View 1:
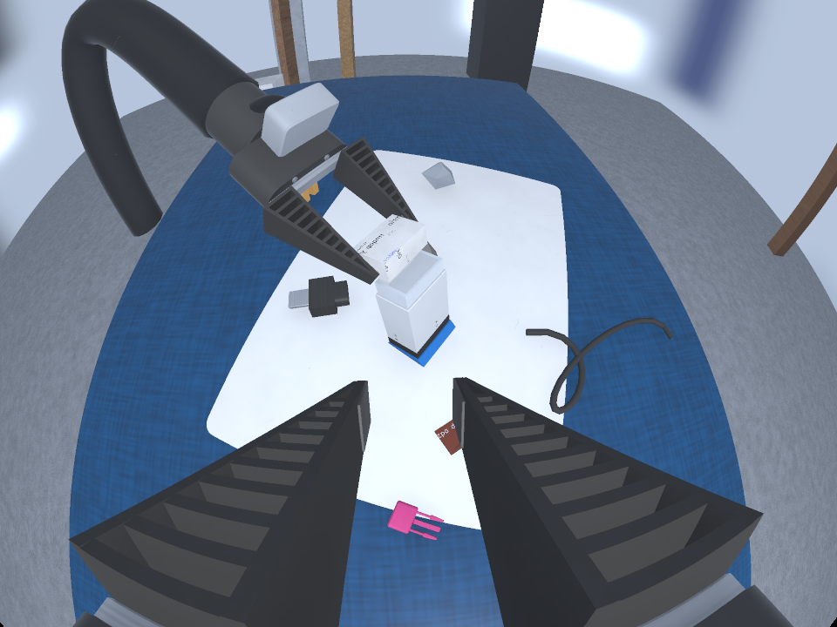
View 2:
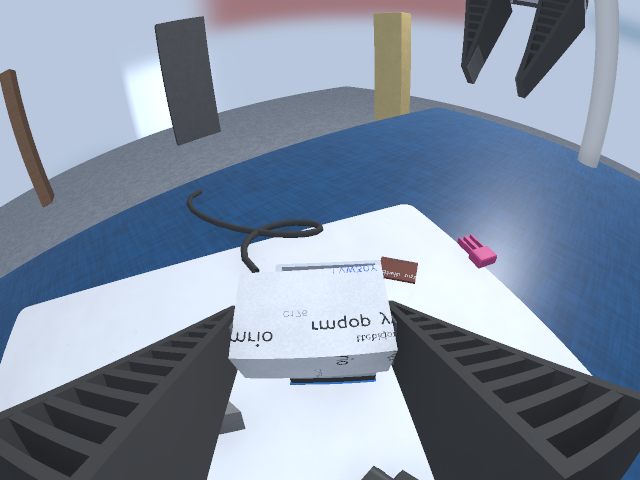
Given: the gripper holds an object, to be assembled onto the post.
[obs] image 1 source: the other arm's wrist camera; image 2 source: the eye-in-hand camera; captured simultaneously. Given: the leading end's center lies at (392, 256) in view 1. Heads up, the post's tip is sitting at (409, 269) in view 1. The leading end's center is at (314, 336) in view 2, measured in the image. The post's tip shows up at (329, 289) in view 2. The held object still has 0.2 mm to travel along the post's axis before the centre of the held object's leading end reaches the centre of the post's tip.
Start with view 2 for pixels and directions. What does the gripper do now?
Move the object 7 mm to the right and 20 mm away from the viewer. Then guide it straight on.

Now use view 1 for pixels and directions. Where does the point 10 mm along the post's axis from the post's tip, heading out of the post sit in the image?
(407, 259)

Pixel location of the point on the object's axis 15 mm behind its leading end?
(389, 241)

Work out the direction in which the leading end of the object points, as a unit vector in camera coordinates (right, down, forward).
[0.11, 0.63, 0.77]

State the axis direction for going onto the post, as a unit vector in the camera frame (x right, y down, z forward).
[0.11, 0.63, 0.77]

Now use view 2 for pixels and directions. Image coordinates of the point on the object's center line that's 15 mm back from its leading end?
(311, 316)

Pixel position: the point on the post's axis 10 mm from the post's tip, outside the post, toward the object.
(328, 274)

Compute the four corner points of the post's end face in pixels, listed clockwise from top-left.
(275, 264), (380, 259), (390, 317), (270, 321)

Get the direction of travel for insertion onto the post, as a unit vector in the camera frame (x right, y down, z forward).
[0.06, 0.69, 0.72]

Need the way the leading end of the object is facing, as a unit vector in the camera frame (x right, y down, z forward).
[0.06, 0.69, 0.72]

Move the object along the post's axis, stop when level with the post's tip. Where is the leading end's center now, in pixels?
(314, 336)

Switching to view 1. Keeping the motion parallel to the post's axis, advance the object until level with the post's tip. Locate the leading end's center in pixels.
(392, 256)
